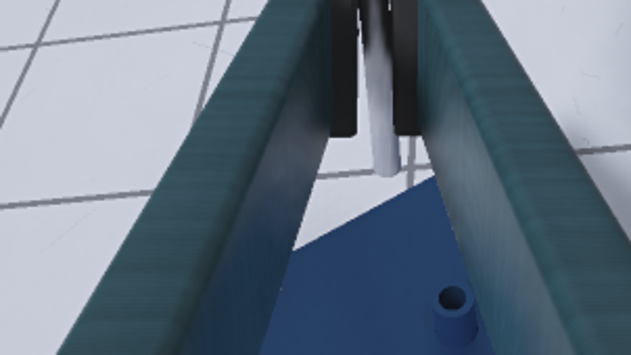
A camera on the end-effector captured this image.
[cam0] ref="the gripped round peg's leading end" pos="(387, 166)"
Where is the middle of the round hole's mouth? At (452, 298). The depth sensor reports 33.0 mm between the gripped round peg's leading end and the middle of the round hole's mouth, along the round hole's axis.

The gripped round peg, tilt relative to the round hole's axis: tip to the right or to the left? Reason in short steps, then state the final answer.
Tip at (387, 166)
30 mm back along its center line: (375, 19)
If it were straight, that would be at (362, 14)
The difference has a component of 12.5 px to the right
At about 7.24 px/mm, that's 12.5 / 7.24 = 1.7 mm
Its tail end leans asin(1.7 / 30) = 3° that way, so its tip points to the left
So: left
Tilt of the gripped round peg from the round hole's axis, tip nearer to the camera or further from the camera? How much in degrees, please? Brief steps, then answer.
If it were straight, the gripped round peg would be seen about 43° from end-on
It's seen about 41° from end-on
Its tail end leans 43 - 41 = 2° nearer to the camera, so its tip points further from the camera
So: further, 2°
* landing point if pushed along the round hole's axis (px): (410, 305)
